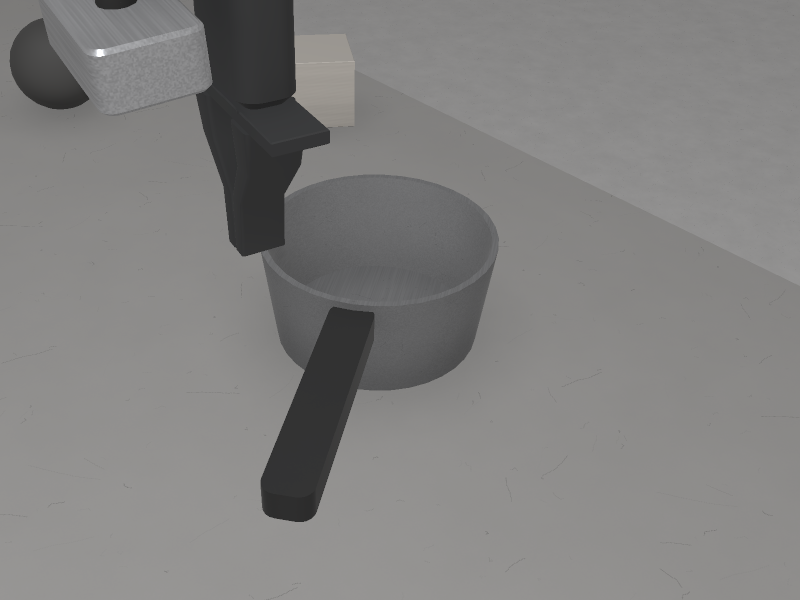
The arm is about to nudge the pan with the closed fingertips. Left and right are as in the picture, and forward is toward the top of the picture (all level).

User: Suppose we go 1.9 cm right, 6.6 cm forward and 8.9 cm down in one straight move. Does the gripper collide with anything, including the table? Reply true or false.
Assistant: true
